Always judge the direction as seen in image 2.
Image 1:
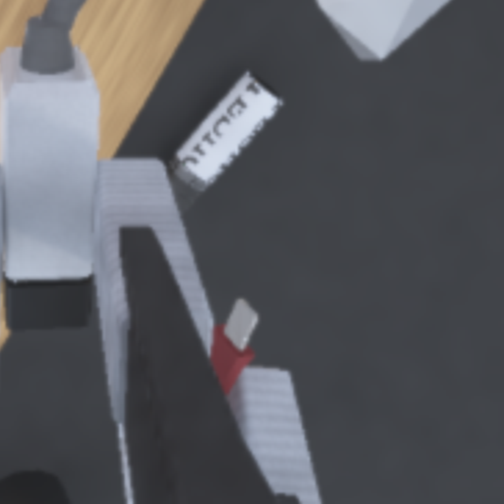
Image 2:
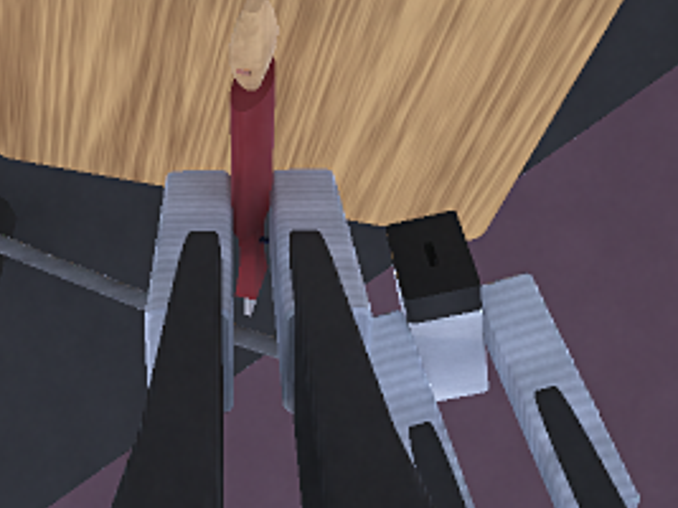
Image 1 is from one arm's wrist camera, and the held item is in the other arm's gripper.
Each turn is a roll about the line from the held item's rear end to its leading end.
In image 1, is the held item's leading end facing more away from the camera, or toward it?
Toward
